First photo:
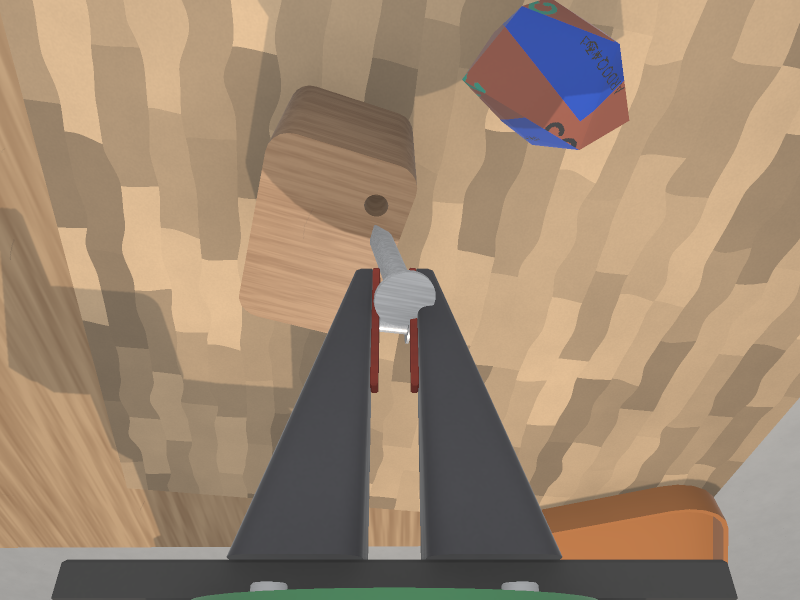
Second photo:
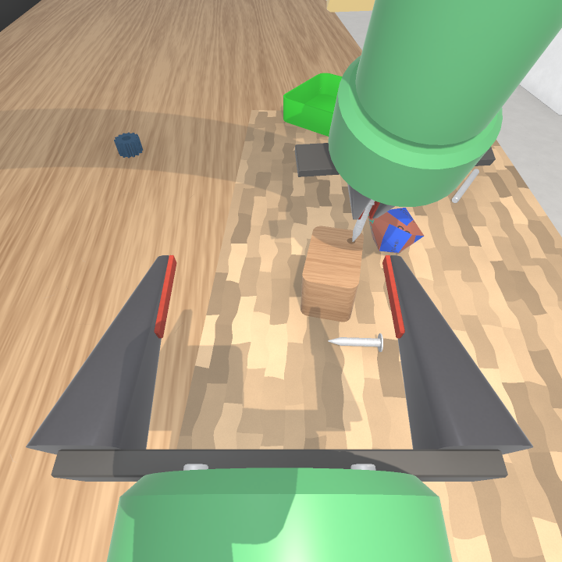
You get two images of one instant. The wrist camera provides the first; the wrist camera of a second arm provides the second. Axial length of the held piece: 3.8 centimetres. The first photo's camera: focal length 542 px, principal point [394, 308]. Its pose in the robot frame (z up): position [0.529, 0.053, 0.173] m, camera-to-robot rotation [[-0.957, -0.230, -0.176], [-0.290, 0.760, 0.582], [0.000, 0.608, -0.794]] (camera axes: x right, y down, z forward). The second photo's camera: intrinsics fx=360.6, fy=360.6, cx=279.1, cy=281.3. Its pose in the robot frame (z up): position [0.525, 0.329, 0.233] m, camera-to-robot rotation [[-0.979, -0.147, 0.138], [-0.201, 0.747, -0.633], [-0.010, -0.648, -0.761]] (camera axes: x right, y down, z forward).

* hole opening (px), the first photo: [376, 205]
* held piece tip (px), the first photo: [375, 226]
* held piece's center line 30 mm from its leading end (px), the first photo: [397, 281]
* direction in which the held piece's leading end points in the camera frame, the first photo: [-0.19, -0.53, 0.82]
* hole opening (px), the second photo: [351, 240]
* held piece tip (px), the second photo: [352, 241]
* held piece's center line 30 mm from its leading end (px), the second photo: [366, 208]
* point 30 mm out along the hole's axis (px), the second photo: [357, 209]
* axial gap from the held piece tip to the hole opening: 3.4 mm
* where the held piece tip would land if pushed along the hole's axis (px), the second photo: [352, 244]
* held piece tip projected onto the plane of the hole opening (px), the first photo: [375, 220]
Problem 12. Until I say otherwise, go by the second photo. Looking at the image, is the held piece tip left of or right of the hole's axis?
right
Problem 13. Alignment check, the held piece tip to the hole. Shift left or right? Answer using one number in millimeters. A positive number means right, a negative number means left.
-1.3
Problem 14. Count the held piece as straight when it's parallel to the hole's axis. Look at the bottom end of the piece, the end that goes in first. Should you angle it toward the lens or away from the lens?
away
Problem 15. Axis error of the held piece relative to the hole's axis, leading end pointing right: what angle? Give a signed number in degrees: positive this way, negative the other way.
-9
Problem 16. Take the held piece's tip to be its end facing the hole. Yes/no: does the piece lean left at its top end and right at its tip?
no
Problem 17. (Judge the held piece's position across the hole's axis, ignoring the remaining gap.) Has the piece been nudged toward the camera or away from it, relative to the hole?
Toward it
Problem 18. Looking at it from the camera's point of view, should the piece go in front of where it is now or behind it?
behind
